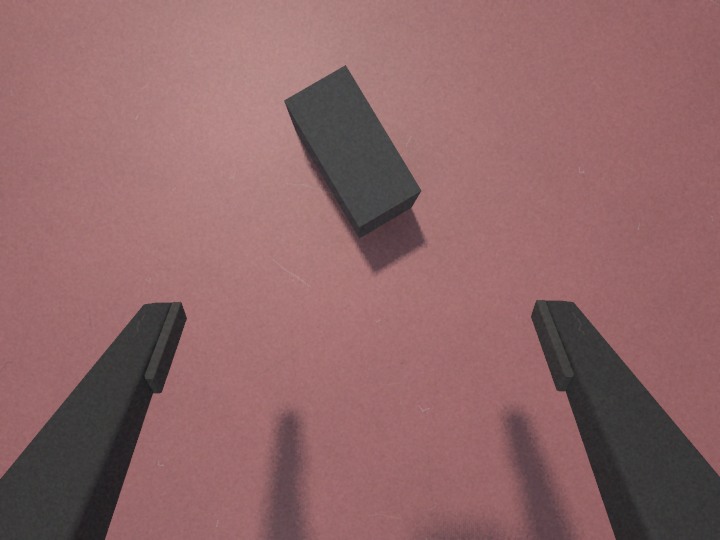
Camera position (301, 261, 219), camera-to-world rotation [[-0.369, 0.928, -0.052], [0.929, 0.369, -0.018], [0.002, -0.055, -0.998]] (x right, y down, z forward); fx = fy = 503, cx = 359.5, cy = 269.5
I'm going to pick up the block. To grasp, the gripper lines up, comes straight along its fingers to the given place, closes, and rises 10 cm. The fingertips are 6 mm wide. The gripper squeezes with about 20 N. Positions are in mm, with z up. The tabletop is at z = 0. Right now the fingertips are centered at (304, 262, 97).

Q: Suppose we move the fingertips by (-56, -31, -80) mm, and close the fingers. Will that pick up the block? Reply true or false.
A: true
